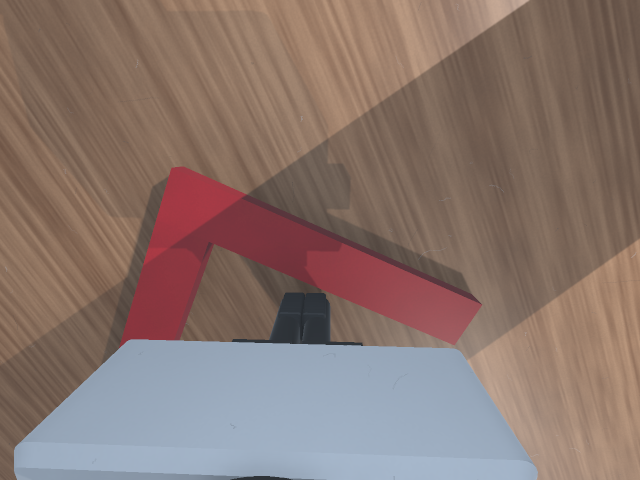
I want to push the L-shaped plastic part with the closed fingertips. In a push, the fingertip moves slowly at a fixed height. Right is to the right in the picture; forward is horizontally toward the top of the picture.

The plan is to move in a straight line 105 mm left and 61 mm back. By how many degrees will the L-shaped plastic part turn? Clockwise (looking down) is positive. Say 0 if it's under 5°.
13

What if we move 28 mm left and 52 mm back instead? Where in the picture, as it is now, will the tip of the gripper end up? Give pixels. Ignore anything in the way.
(253, 397)

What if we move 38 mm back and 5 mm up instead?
(305, 383)
